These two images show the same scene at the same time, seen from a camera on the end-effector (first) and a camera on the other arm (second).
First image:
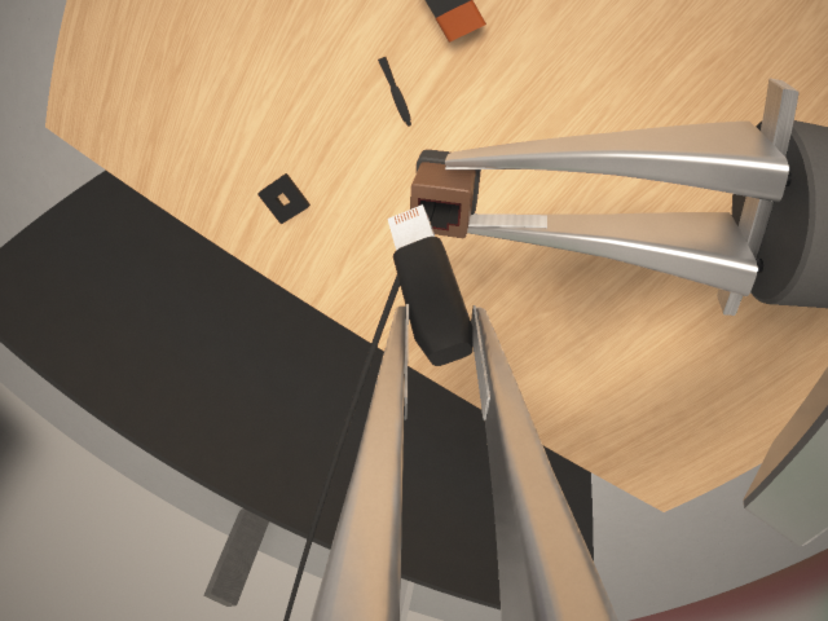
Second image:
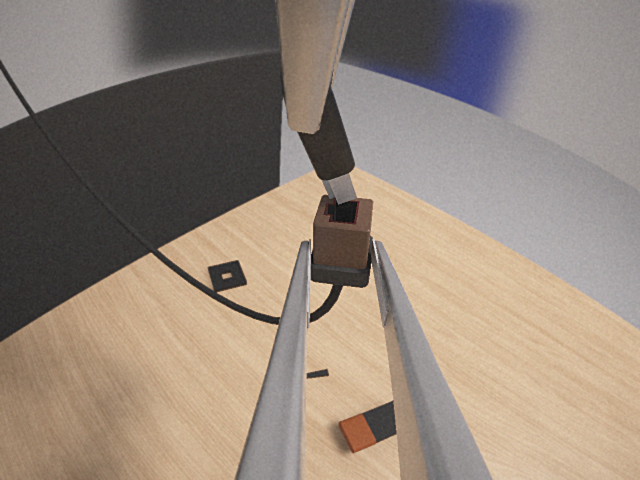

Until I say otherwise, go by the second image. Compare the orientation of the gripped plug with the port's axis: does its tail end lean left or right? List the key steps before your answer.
Tip at [343, 188]
20 mm back along its center line: [329, 150]
If it were straight, that would be at [345, 134]
The difference has a component of 15.6 px left
At about 3.29 px/mm, that's 15.6 / 3.29 = 4.7 mm
Its tail end leans asin(4.7 / 20) = 14° that way, so its tip points right
Answer: Left
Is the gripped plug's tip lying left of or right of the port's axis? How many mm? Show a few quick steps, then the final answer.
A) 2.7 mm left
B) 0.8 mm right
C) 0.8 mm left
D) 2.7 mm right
Tip at [343, 188], port at [344, 211]
Gap along the axis ≈ 2.9 mm
Pushed straight in, it lands at [343, 195]
Its miss has a component of 2.5 px left
Scale that way ≈ 2.99 px/mm
Offset = 2.5 / 2.99 = 0.8 mm
Answer: C
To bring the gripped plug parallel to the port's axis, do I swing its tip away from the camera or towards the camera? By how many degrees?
Towards, 24°
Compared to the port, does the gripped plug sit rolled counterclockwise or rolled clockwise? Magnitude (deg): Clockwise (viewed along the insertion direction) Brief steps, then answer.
Across its tip, its midline runs from [331, 192] to [355, 184]
Matched to the port, that would run from [330, 189] to [356, 187]
So it's rolled about 20° counterclockwise
Answer: Counterclockwise, 20°
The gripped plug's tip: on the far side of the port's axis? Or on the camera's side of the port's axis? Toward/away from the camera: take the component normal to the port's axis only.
Far side
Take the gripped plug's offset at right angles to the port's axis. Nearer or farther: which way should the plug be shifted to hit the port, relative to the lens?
Nearer
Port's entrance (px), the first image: [439, 212]
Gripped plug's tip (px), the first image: [408, 217]
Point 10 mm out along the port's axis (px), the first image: [433, 229]
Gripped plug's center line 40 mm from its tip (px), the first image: [441, 324]
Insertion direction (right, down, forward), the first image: [0.20, -0.68, 0.70]
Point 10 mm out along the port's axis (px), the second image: [346, 184]
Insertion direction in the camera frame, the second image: [0.00, 0.78, 0.63]
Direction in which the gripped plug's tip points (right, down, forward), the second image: [0.26, 0.46, 0.85]
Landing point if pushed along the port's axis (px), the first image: [410, 212]
